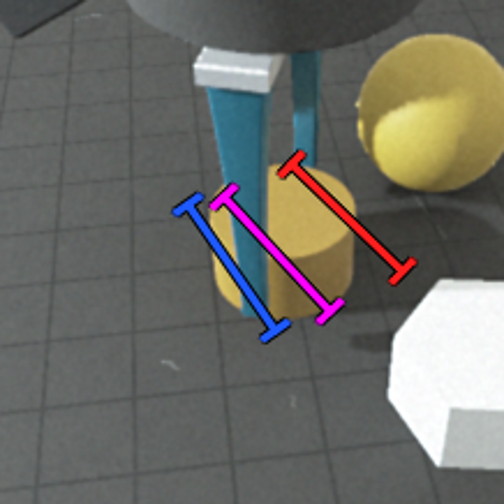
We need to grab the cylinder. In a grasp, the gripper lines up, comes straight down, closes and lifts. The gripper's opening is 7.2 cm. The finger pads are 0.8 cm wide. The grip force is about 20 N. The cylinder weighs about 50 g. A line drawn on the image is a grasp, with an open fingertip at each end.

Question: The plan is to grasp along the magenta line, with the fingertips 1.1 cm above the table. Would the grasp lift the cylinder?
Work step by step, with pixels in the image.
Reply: Open fingertips: (224, 196) and (330, 311)
Way in: clear.
The fingers overlap it by 1.8 cm from their tips.
Width at the pads: 4.8 cm
Once gripped, the pads press on it head-on.
Weight: about 50 g
Center of mass: (283, 240), 0.4 cm horizontally from the middle of where it's gripped
The pads can hold that.
Answer: Yes
